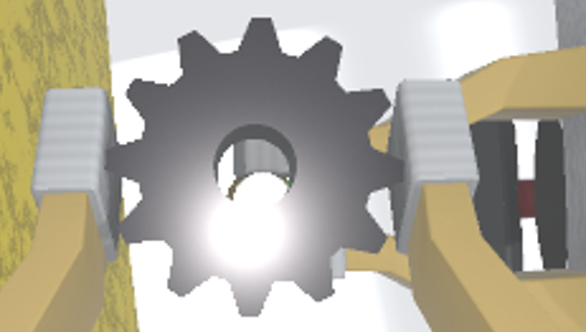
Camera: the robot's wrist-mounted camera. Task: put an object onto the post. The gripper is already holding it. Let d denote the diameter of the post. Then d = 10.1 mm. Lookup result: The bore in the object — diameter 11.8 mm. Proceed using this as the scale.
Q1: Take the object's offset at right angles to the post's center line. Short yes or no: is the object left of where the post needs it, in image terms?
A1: Yes

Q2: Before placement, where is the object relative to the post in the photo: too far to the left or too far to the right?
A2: It's too far to the left.

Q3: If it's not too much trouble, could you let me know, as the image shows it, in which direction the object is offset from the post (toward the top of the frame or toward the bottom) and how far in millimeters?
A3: Toward the top of the frame, 4.3 mm

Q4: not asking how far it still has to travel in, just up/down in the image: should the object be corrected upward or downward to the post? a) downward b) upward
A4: a

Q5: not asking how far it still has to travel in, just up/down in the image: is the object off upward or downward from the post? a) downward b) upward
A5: b
